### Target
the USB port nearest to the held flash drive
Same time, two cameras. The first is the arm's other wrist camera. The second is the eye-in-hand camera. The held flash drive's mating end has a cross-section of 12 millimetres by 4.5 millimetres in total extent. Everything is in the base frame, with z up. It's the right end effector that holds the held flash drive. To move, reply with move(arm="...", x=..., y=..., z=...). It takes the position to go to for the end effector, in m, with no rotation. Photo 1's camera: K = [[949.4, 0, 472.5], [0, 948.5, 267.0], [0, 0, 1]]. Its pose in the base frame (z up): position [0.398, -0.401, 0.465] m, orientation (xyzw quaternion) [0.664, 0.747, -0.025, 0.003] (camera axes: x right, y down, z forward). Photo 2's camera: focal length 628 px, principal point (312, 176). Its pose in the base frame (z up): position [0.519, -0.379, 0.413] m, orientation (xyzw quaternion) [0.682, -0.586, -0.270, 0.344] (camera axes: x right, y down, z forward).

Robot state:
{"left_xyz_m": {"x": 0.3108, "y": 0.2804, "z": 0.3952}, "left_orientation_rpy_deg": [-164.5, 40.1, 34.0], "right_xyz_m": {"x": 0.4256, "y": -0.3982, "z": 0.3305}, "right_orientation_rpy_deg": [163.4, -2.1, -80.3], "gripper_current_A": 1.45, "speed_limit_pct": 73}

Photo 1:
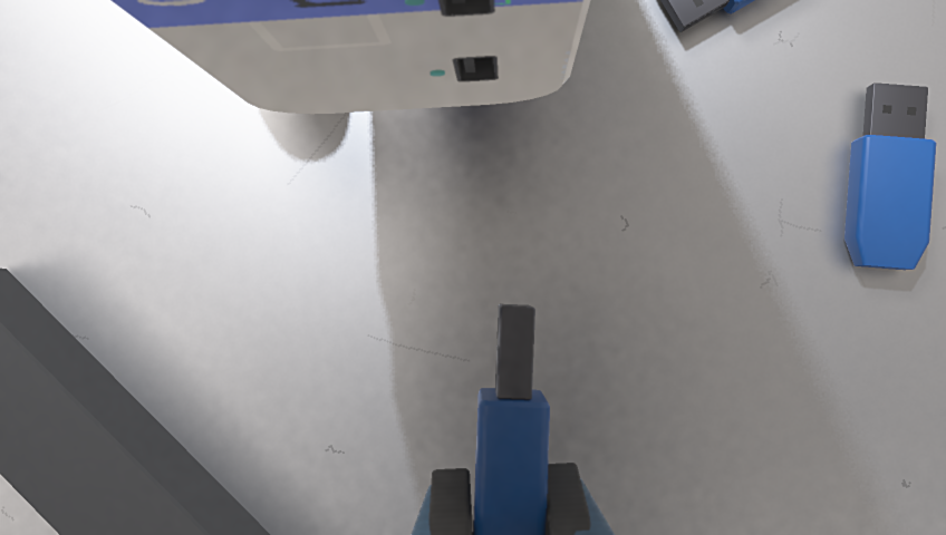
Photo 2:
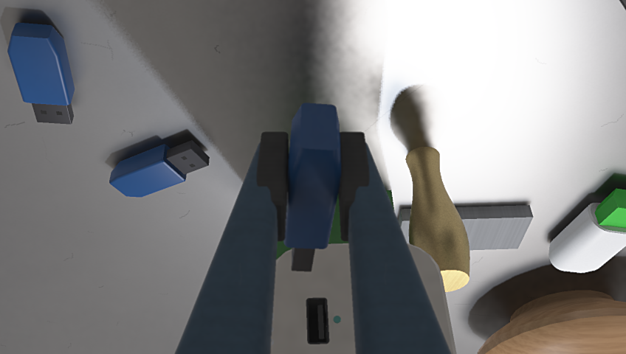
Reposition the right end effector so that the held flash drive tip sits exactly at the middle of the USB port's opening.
move(arm="right", x=0.3951, y=-0.4071, z=0.3332)
